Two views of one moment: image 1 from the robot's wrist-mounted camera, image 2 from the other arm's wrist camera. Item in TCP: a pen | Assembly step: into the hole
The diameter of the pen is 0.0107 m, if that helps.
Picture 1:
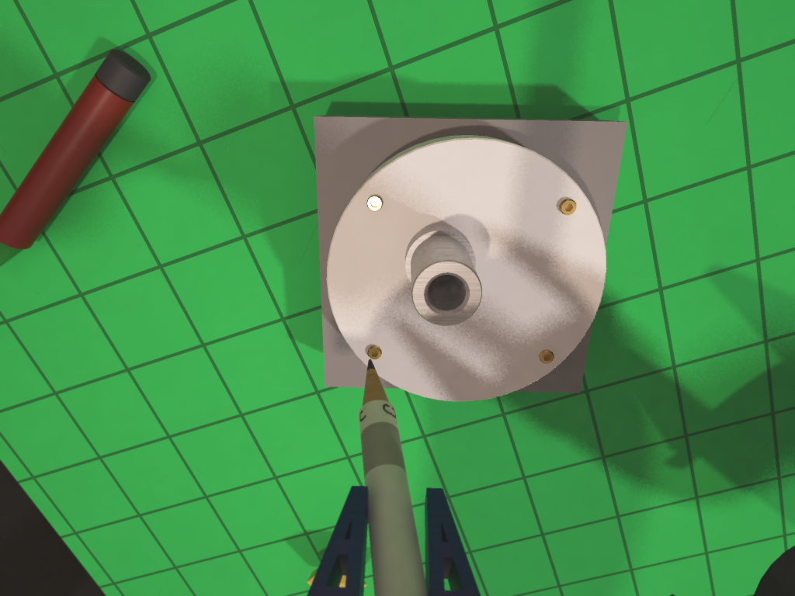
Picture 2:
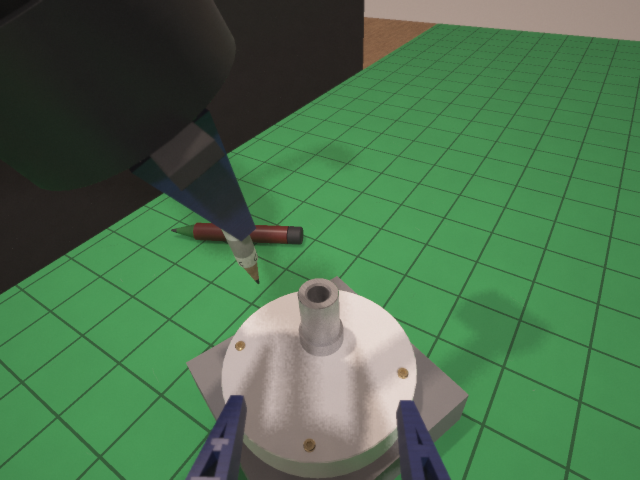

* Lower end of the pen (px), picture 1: (370, 360)
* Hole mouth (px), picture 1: (446, 294)
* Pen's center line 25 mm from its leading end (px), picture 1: (377, 414)
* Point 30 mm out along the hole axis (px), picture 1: (455, 334)
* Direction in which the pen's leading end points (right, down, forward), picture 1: [-0.13, -0.52, 0.85]
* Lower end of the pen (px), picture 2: (258, 283)
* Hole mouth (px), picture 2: (318, 292)
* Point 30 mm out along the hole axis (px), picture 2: (315, 252)
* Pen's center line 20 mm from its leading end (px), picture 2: (249, 263)
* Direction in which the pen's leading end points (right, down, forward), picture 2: [0.10, 0.59, 0.80]
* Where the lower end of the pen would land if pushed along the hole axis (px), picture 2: (259, 286)
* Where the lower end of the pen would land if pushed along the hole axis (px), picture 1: (370, 356)

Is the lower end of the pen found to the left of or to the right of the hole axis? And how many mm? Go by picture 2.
32 mm left

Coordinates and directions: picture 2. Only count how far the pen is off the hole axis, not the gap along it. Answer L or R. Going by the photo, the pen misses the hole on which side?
L

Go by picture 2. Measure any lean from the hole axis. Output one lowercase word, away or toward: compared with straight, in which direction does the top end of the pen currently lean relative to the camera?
toward

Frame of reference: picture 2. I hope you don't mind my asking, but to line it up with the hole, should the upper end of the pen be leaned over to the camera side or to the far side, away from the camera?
Far side

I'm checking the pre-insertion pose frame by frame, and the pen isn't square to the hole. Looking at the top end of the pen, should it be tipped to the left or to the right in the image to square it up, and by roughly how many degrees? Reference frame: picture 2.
To the right, about 5°

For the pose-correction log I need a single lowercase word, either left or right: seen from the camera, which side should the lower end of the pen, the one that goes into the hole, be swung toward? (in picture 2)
left

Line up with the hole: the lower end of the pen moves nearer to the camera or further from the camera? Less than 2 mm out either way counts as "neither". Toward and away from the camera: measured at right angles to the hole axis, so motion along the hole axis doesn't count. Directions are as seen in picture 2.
Nearer

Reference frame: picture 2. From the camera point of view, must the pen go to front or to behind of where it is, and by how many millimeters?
To front, 12 mm

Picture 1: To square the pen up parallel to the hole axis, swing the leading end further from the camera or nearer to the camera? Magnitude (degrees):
10° further

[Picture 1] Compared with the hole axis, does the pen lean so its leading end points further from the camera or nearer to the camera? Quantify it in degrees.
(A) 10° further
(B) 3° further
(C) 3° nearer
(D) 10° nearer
D
